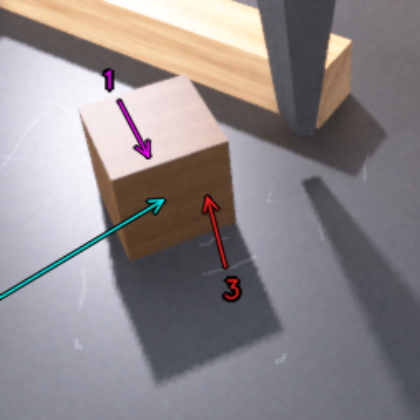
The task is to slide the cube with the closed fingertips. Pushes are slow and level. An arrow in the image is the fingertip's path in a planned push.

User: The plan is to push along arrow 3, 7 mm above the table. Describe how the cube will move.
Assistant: It slides, and turns counterclockwise by about 20° (seen from above).
